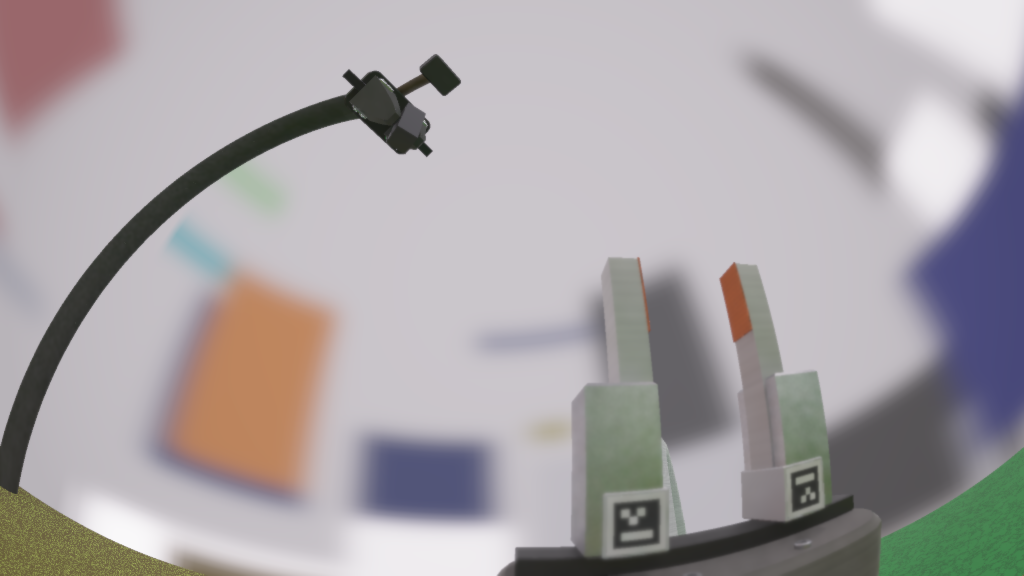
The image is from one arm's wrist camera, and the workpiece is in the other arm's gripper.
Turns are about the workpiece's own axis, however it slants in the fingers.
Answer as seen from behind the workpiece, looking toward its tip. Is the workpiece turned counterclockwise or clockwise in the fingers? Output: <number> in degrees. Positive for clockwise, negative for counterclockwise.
14

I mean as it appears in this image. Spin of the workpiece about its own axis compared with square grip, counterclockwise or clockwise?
counterclockwise

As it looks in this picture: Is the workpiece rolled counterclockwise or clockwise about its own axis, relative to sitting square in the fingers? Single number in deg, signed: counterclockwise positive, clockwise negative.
14

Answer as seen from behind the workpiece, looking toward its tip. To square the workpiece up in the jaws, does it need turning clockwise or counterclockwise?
counterclockwise
